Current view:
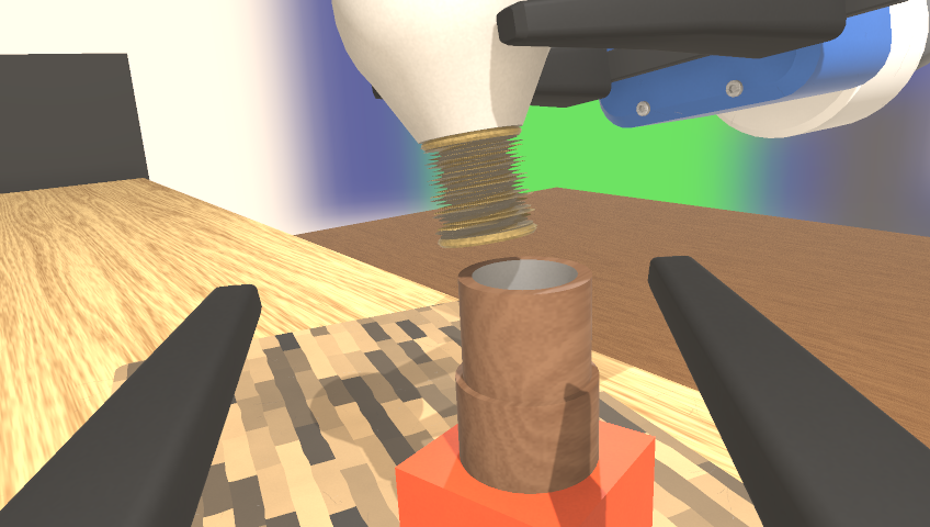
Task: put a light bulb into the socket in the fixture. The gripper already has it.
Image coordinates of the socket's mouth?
(524, 273)
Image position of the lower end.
(487, 238)
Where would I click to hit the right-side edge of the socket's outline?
(577, 272)
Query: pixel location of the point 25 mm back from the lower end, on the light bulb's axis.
(471, 138)
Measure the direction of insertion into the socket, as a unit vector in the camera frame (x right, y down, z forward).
[0.05, 0.96, 0.27]
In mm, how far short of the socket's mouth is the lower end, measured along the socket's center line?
9.0 mm
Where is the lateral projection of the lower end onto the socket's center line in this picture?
(523, 238)
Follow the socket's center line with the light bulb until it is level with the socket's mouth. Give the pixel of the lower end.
(489, 273)
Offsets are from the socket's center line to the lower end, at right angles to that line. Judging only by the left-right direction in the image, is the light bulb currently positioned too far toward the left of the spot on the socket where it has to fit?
Yes
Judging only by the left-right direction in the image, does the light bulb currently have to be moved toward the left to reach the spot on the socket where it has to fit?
No
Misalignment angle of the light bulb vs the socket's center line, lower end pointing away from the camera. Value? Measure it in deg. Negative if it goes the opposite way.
-7
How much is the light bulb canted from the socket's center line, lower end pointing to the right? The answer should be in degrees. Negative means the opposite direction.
7
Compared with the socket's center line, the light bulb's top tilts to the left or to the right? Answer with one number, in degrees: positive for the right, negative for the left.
-7
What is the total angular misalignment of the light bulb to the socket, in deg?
10
